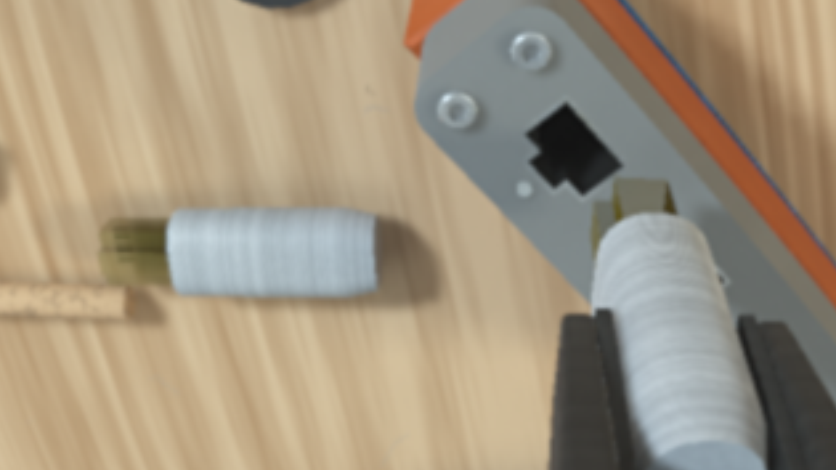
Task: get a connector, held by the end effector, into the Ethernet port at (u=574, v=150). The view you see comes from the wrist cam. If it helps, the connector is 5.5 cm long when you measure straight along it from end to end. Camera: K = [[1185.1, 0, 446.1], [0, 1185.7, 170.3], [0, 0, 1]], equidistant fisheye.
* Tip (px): (635, 219)
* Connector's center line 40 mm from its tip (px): (678, 408)
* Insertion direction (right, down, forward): [0.03, -0.43, 0.90]
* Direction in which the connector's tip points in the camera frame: [0.04, -0.41, 0.91]
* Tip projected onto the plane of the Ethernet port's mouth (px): (626, 183)
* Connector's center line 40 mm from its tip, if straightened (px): (679, 413)
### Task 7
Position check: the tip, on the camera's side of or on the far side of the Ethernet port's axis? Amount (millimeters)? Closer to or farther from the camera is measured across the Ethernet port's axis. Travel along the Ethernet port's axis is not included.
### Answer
Far side, 6 mm
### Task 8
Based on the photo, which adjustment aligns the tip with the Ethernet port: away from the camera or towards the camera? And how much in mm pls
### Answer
Towards, 6 mm
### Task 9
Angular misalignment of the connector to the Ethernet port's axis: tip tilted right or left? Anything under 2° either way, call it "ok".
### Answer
ok
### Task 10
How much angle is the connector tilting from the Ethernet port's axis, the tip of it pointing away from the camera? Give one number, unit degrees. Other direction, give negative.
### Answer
1
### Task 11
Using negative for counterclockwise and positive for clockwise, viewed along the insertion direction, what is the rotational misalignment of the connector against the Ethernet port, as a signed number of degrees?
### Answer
+44°
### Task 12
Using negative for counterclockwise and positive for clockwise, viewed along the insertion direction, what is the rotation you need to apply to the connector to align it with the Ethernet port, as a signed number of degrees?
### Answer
-44°
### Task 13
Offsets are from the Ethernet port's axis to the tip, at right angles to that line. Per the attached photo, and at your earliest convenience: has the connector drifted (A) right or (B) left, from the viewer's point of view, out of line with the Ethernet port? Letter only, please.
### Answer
A
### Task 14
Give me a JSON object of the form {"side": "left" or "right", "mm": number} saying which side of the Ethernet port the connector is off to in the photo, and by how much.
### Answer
{"side": "right", "mm": 6}
